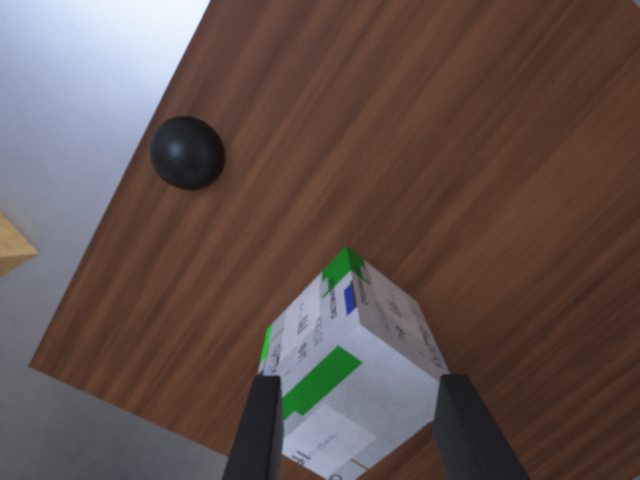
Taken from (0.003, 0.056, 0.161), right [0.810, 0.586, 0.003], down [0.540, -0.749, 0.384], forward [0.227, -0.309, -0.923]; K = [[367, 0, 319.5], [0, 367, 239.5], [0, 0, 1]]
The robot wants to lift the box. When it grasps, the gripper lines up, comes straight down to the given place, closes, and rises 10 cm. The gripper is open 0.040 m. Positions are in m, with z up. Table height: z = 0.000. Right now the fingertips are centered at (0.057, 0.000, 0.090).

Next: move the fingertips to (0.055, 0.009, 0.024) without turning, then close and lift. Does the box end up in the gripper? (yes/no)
no

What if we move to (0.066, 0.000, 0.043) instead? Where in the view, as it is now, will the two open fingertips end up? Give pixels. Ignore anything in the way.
(314, 319) and (418, 319)
